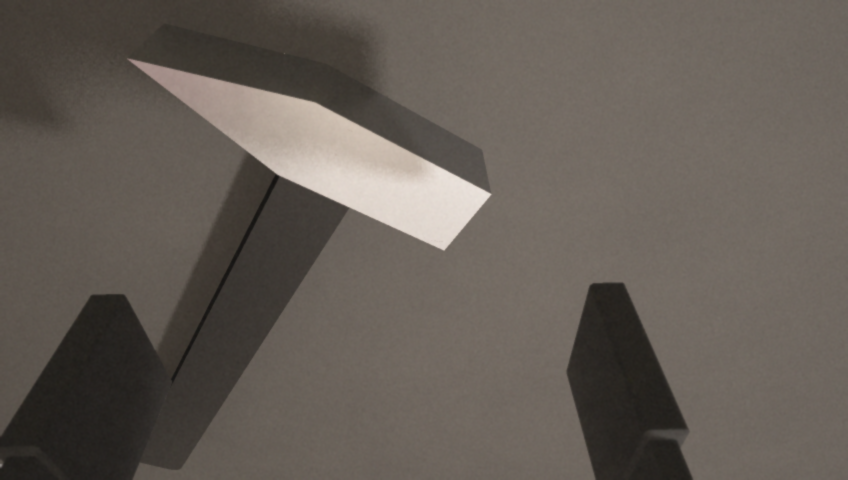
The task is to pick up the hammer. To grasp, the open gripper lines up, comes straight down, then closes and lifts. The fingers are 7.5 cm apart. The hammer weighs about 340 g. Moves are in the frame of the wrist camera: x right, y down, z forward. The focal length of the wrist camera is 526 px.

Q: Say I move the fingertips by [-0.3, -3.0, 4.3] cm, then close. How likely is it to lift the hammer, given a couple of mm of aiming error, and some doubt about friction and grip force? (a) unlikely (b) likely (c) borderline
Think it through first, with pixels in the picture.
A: Open fingertips: [227, 194] and [516, 187]
Their height above the table: 2.6 cm
Way in: clear.
Between the pads: nothing. They close 0.3 cm short of it.
Answer: a

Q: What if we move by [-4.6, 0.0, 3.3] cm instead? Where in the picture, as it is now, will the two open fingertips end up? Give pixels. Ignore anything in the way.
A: [30, 314] and [344, 306]

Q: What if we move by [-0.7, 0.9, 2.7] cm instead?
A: [182, 356] and [511, 348]
